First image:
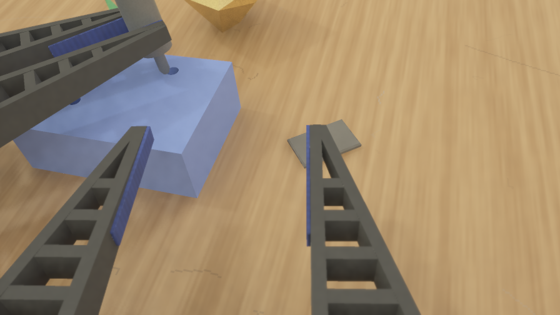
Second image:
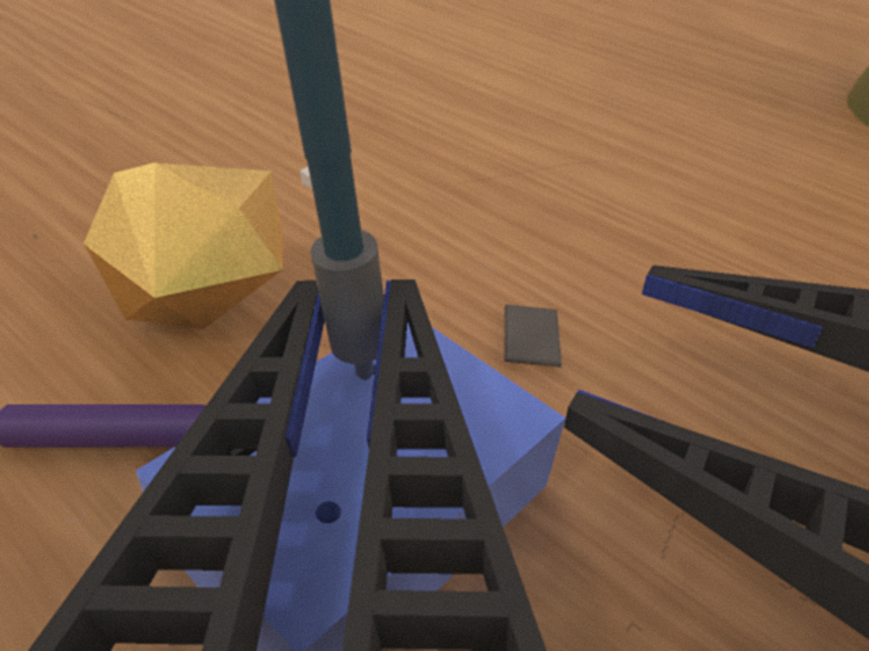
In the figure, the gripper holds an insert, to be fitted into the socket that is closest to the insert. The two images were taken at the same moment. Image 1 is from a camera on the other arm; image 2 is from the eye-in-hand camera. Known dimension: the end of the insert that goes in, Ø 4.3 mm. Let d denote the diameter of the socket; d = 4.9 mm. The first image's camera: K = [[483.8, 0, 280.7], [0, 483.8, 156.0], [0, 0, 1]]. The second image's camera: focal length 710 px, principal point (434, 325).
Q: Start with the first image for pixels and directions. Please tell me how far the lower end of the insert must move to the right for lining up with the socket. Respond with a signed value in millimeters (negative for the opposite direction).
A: 3
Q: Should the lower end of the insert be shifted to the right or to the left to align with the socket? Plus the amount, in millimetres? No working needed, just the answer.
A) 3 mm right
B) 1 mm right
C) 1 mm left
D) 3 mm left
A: A
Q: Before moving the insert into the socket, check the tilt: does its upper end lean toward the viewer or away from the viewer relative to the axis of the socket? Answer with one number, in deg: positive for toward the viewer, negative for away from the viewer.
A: -6
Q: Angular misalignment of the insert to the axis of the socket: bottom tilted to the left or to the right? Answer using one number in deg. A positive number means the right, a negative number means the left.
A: 4
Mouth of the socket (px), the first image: (172, 70)
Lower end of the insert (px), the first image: (166, 72)
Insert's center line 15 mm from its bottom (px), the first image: (151, 39)
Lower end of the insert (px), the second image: (365, 375)
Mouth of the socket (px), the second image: (366, 369)
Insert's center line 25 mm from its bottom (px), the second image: (351, 293)
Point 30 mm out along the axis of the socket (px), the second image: (366, 262)
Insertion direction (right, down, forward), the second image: [-0.07, 0.75, 0.66]
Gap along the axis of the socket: 0 mm
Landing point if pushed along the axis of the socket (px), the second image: (365, 377)
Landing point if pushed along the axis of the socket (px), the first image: (166, 73)
